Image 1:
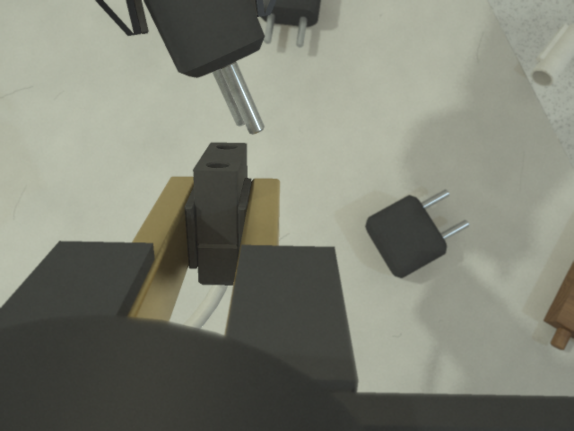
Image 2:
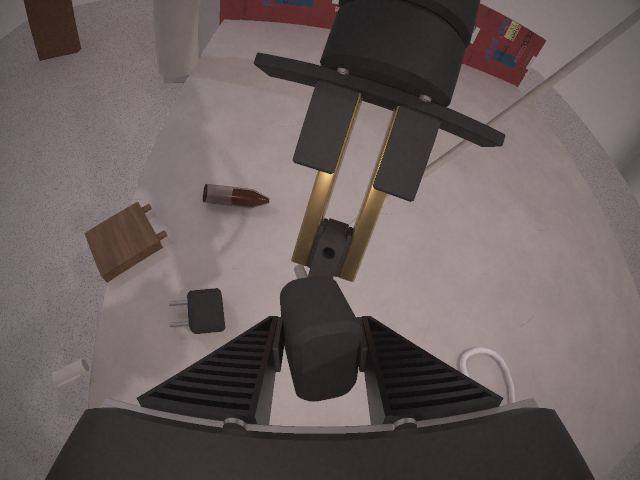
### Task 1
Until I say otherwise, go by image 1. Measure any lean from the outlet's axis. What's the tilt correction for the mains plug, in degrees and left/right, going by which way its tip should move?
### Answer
24° left
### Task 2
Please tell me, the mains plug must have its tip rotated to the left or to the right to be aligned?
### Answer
To the left.
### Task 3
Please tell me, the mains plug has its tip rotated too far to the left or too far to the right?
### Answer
Too far to the right.
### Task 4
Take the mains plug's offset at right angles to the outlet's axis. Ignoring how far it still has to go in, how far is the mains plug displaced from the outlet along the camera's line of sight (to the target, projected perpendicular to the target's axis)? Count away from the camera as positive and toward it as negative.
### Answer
+6.2 mm
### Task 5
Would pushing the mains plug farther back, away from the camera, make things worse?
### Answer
Yes
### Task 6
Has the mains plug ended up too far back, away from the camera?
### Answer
Yes
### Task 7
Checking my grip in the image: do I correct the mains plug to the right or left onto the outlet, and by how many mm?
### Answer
Left, 7.5 mm
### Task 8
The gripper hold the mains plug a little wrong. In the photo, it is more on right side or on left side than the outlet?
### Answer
Right side
